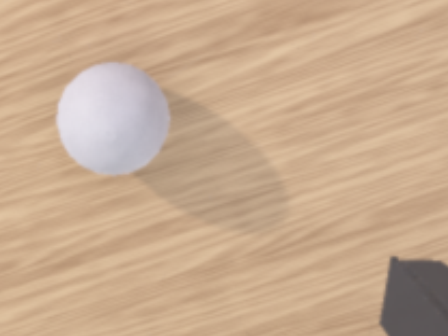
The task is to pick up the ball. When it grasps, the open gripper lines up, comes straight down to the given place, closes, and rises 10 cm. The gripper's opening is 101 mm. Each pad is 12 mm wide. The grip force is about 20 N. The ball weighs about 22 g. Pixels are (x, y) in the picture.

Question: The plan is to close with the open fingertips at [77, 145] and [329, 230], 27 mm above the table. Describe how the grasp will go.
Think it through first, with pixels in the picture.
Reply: Way in: a finger hits the ball at [78, 140].
Answer: A finger hits the ball on the way in.
